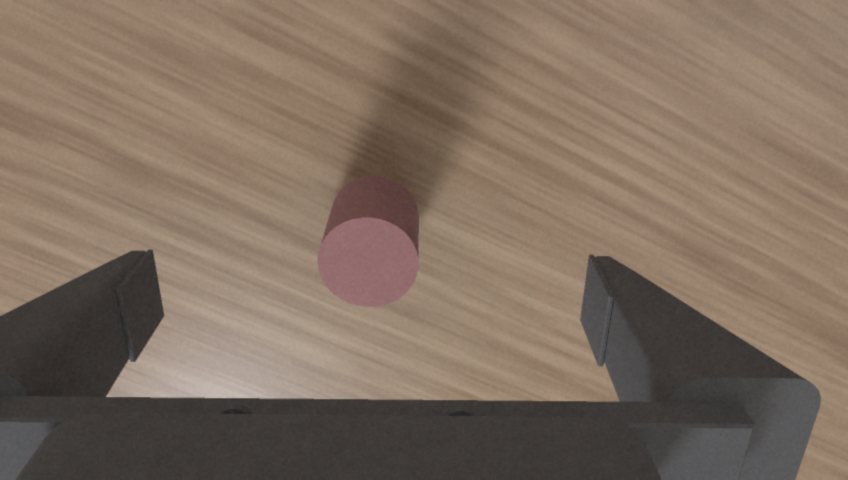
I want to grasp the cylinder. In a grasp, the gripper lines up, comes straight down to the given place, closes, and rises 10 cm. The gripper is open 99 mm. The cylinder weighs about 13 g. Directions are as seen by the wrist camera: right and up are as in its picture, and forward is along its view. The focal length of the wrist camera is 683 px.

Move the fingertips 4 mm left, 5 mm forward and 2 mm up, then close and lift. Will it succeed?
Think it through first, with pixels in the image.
Open fingertips: [150, 273] and [561, 278]
Their height above the table: 36 mm
Way in: clear.
Between the pads: nothing. They close 7 mm short of it.
Answer: No.
